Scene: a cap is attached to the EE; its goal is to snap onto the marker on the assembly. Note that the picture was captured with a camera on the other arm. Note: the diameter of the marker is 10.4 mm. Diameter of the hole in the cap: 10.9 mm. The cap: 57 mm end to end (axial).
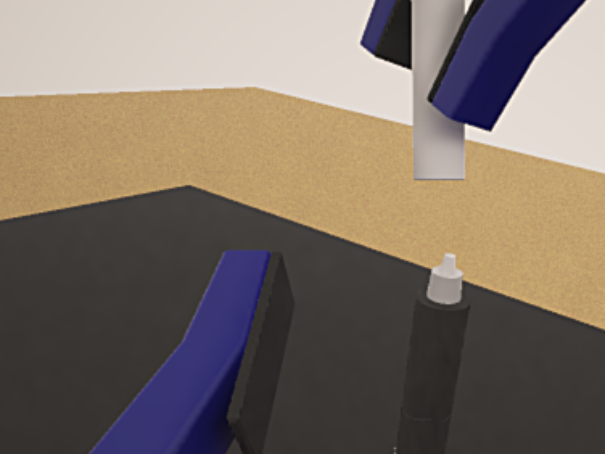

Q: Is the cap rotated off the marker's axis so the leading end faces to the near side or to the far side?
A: near side
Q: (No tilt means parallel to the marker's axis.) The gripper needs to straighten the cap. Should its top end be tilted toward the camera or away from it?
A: toward
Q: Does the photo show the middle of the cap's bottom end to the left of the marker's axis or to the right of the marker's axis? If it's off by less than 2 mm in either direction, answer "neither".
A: left
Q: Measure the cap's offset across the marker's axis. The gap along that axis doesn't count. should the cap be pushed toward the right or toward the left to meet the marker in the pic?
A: toward the right
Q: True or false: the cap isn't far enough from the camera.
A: True
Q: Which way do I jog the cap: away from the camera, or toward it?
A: away
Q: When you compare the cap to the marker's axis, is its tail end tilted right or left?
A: left
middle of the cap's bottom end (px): (439, 180)
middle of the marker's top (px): (449, 255)
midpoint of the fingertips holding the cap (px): (421, 85)
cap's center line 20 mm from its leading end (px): (438, 103)
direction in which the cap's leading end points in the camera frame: [0.00, 0.99, 0.13]
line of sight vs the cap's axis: 90°
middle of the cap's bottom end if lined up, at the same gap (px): (462, 173)
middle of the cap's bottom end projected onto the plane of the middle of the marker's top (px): (427, 265)
